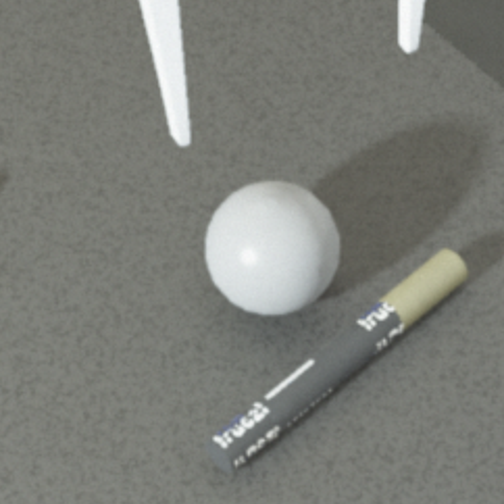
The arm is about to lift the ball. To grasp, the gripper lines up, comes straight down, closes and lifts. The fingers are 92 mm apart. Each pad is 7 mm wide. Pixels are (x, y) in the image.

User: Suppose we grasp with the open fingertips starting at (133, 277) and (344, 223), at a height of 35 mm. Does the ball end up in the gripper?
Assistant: Yes
